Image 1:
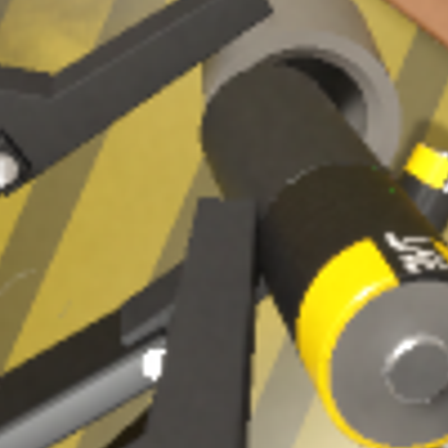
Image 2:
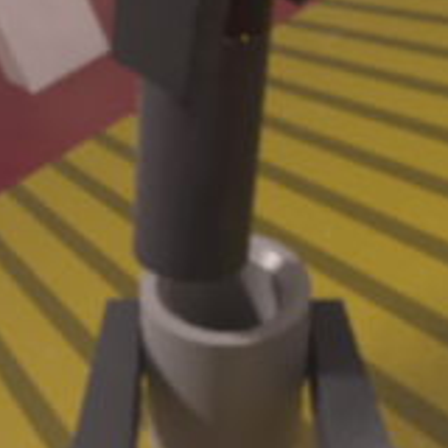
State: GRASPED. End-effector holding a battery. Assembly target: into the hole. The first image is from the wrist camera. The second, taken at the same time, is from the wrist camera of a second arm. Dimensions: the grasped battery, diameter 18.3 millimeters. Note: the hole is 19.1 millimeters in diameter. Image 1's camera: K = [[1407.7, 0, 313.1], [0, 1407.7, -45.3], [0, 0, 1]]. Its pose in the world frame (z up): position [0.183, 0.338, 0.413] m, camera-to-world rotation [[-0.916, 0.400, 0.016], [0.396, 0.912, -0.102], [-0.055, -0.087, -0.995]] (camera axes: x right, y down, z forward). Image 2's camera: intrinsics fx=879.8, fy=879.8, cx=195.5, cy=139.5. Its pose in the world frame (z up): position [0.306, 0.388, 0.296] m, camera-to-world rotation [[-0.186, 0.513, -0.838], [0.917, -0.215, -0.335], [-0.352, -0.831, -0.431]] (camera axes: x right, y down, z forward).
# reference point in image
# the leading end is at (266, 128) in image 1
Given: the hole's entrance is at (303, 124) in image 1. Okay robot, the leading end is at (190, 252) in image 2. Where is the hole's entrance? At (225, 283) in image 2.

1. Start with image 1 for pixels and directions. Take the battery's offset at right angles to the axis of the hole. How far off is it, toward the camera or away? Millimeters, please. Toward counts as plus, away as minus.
+3.9 mm

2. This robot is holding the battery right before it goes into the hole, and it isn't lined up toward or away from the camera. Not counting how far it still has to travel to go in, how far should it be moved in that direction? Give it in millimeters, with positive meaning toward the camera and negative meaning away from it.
-3.9 mm

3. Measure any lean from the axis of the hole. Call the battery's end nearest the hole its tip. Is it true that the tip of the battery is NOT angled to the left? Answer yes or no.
no

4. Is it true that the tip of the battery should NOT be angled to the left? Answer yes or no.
yes

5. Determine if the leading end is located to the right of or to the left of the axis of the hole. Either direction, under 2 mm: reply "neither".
left

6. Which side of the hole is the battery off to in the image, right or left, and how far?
Left, 5.1 mm

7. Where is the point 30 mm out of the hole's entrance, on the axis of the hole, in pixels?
(322, 212)

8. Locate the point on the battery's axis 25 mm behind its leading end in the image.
(310, 199)

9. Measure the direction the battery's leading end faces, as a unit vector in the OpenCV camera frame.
[-0.24, -0.21, 0.95]

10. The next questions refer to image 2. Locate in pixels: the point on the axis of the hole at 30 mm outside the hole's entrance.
(226, 125)

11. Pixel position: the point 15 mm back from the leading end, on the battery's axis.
(196, 165)

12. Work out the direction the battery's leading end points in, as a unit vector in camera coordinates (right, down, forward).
[-0.06, 0.92, 0.40]

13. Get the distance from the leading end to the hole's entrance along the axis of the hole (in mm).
8.9

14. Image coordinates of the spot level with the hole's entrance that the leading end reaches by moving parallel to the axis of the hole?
(191, 296)

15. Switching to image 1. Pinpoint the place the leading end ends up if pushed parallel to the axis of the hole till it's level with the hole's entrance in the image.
(262, 106)
